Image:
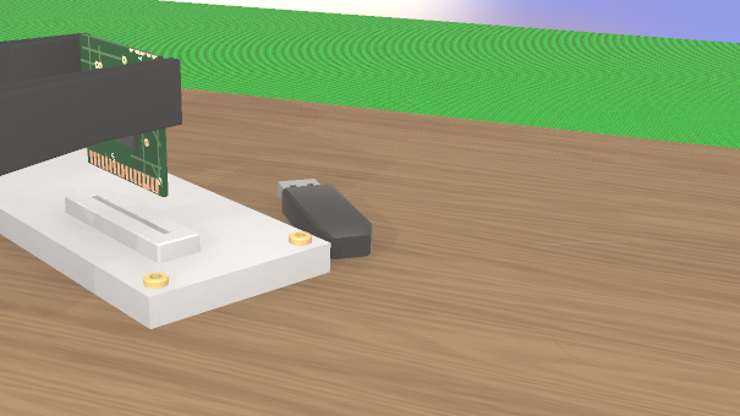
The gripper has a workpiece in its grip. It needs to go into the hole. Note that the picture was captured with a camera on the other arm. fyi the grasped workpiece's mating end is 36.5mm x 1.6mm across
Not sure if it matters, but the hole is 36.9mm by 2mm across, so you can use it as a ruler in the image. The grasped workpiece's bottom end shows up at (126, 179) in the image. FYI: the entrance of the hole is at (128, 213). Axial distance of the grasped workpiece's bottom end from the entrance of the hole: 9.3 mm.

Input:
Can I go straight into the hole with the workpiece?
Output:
Yes. It's lined up and straight, so slide it straight in.
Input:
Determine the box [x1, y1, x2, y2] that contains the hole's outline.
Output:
[89, 194, 171, 233]
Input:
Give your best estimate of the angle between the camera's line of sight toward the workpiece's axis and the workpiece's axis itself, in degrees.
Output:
72
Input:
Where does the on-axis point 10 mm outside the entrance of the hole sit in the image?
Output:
(126, 176)
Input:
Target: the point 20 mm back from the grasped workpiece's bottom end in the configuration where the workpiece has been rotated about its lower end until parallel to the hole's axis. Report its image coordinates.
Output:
(122, 101)
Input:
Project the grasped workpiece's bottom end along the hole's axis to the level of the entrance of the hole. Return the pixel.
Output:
(128, 213)
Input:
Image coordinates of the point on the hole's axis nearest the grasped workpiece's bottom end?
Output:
(126, 178)
